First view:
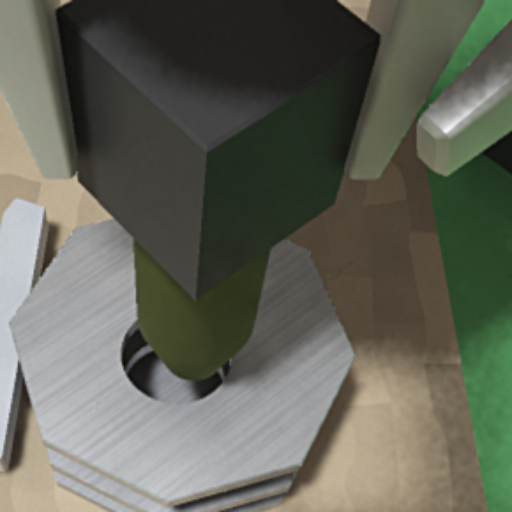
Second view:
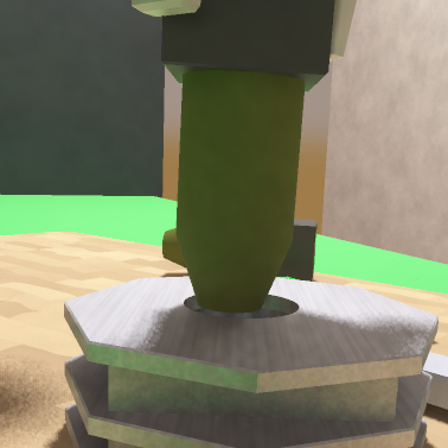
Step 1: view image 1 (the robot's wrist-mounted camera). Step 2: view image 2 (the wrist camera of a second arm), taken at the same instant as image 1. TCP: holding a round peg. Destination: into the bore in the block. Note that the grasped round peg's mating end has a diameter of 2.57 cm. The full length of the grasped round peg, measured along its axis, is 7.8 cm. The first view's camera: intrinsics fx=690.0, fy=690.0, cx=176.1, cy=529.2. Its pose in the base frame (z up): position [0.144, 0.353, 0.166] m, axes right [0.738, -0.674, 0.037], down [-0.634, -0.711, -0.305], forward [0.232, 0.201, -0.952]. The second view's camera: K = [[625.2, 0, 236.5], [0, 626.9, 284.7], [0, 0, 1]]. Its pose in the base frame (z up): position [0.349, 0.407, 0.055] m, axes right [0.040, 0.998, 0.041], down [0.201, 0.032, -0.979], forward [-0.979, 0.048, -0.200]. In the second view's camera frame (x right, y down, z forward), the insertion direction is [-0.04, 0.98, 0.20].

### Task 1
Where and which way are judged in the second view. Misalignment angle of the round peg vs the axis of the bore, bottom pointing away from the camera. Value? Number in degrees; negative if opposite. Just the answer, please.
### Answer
0
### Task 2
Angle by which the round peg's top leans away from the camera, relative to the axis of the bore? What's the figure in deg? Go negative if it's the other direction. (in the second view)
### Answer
0
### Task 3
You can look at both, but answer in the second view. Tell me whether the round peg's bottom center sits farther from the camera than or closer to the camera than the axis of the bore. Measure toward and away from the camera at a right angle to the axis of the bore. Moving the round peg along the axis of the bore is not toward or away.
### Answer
closer
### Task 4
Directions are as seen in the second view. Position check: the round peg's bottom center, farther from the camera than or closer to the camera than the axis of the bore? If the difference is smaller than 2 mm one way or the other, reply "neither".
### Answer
closer
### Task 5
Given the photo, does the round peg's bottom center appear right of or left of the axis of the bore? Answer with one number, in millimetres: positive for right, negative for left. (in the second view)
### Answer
-3
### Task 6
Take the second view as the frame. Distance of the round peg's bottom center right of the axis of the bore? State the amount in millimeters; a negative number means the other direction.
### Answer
-3
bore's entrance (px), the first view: (176, 354)
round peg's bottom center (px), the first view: (193, 354)
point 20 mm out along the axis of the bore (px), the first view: (179, 302)
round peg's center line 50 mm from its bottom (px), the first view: (206, 188)
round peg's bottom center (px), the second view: (229, 304)
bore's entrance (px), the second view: (241, 303)
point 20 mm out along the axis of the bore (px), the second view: (245, 216)
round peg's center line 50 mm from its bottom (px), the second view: (244, 72)
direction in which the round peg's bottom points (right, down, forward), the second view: [-0.06, 0.98, 0.20]
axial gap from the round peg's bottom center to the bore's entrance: 0 mm
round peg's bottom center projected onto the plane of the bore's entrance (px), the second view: (229, 306)
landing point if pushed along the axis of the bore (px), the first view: (192, 355)
